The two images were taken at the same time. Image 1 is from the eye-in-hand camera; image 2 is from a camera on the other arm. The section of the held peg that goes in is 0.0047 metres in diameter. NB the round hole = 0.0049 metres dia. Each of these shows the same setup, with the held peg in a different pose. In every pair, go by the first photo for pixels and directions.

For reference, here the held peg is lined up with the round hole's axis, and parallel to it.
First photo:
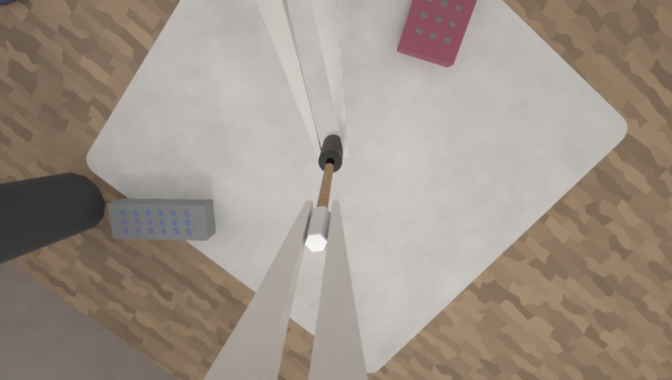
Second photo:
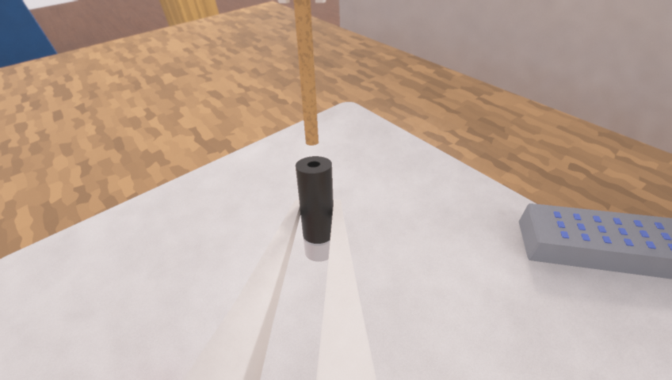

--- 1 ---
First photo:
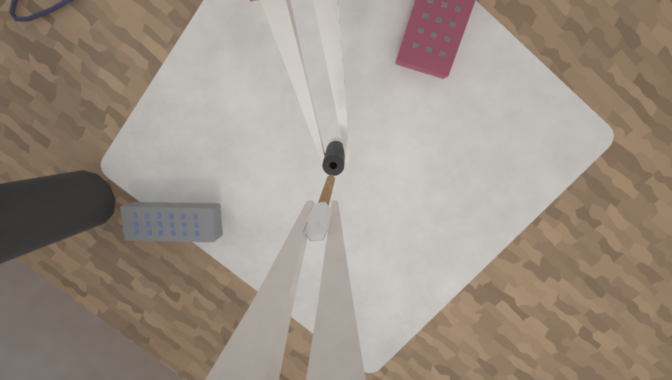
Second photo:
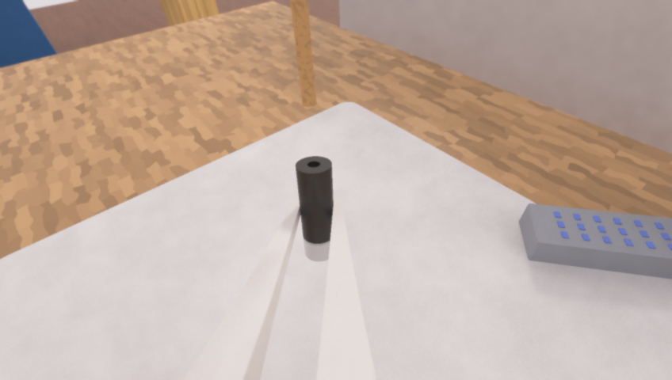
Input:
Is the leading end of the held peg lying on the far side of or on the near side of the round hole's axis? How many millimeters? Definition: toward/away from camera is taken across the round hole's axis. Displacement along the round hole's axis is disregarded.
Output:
0.0 mm
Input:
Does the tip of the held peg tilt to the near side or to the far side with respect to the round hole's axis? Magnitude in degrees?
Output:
Far side, 7 deg
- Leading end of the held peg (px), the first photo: (330, 179)
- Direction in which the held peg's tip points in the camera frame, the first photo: [0.05, -0.29, 0.96]

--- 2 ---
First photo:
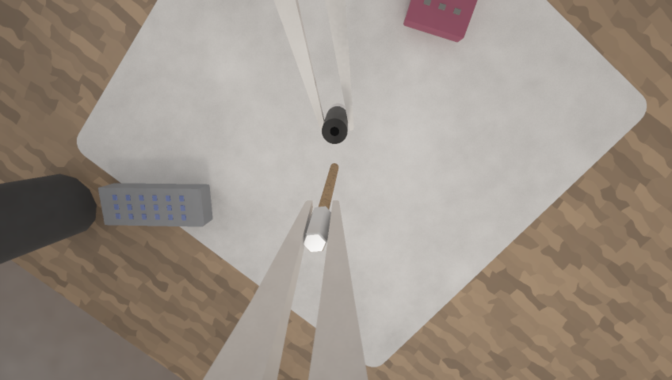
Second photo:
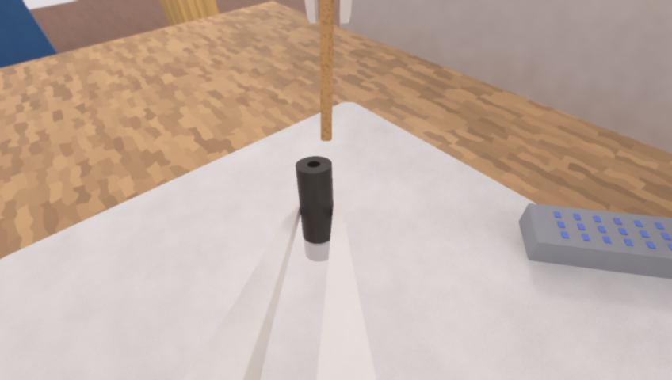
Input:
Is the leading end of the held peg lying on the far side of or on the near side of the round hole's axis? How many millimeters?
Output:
Far side, 18.9 mm
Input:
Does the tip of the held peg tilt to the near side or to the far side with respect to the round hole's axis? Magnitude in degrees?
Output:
Near side, 1 deg
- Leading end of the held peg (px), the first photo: (334, 167)
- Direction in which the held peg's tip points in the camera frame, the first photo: [0.08, -0.43, 0.90]

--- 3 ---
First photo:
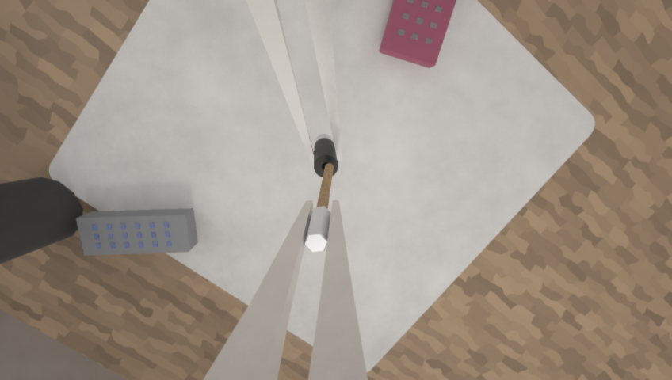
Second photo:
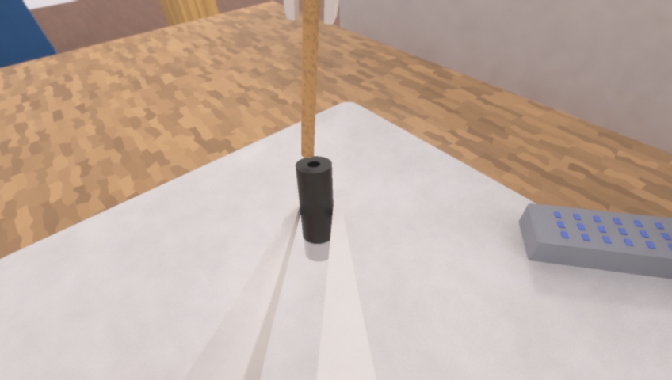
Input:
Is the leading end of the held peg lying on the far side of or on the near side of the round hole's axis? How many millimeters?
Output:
Near side, 1.0 mm
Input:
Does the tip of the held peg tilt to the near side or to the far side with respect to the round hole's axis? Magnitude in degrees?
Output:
Far side, 1 deg
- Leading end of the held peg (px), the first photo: (329, 167)
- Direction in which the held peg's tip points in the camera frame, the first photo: [0.03, -0.43, 0.90]

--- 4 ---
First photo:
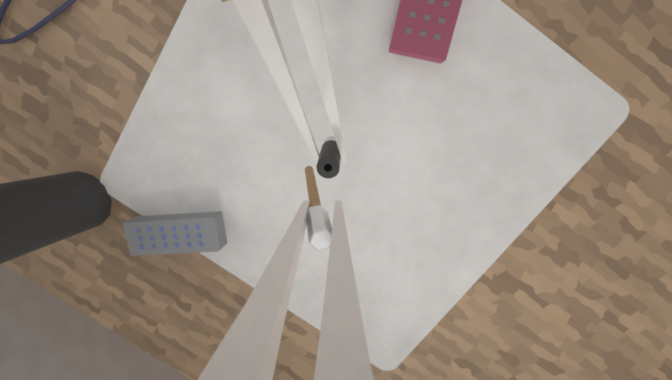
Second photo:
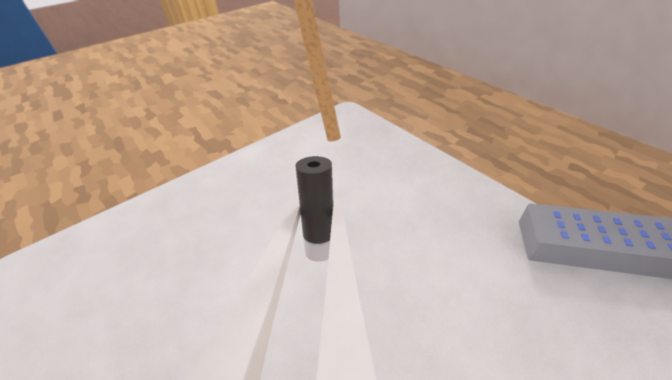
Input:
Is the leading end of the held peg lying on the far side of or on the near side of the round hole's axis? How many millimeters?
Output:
Near side, 1.0 mm
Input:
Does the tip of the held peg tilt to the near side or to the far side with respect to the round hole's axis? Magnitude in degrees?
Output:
Far side, 4 deg
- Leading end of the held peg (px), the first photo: (309, 169)
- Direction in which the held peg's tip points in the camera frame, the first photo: [-0.15, -0.40, 0.90]

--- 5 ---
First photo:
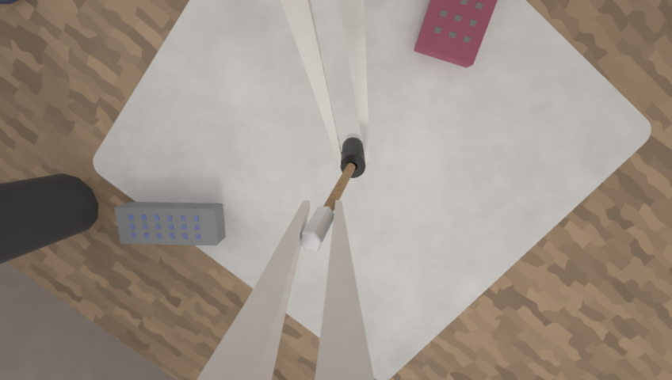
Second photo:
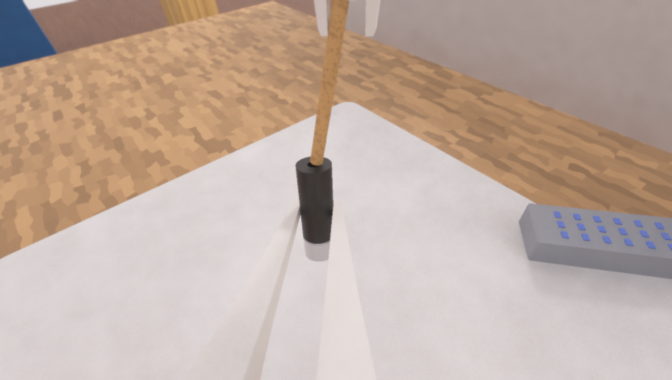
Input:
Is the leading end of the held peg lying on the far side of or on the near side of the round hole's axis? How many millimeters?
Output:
0.0 mm
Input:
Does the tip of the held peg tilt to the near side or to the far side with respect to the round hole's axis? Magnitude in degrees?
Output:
0 deg
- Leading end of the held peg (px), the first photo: (351, 167)
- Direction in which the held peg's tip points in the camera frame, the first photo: [0.22, -0.43, 0.87]
